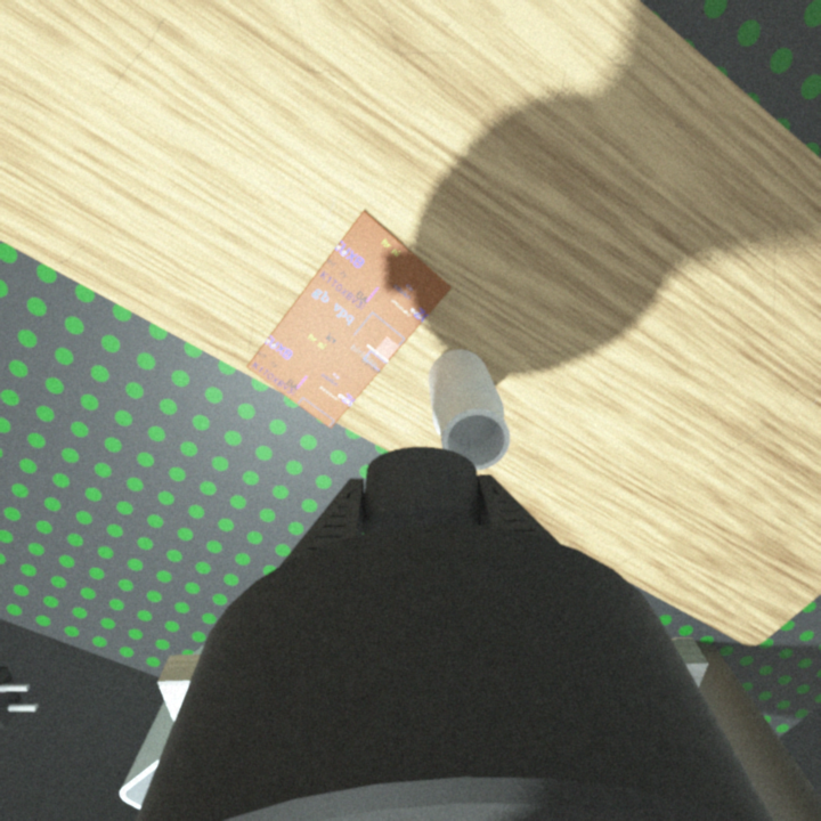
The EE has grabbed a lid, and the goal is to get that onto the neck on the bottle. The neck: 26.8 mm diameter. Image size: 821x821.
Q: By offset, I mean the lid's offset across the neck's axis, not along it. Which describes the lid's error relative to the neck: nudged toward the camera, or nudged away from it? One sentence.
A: It's nudged toward the camera.

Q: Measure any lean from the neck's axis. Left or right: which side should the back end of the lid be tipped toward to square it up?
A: Right

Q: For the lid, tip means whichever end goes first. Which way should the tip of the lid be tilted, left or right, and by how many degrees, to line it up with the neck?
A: Left, 7 degrees

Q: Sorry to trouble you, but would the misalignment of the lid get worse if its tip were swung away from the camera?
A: No

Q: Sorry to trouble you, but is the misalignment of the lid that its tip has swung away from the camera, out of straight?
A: No

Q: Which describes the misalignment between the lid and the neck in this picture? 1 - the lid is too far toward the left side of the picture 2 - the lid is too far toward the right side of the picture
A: 1

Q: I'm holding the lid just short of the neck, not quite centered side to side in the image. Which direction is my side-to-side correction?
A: Rightward.
